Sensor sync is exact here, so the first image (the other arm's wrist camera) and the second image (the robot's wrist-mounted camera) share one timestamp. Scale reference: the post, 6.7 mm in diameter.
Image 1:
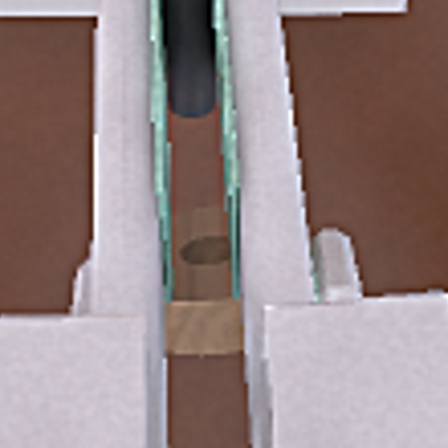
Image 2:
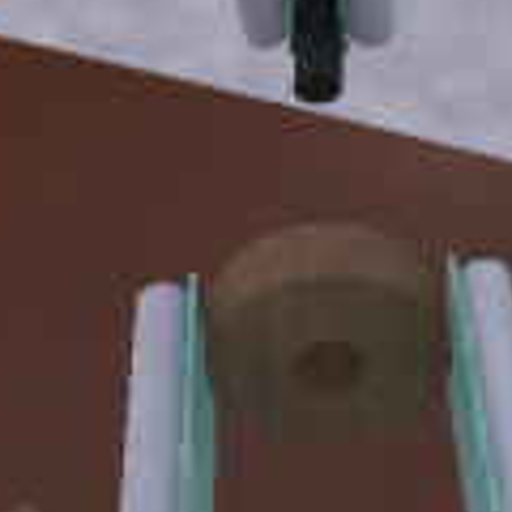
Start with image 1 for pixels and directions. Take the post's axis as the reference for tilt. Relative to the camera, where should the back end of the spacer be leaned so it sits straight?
Away from the camera

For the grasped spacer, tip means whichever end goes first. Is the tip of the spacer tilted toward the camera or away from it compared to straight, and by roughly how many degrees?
Away from the camera, 20°

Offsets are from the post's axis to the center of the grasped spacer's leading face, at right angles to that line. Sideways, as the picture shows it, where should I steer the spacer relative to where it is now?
Further left

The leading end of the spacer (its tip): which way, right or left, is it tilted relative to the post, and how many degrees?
Left, 5°

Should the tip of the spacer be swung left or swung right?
It should be swung right.
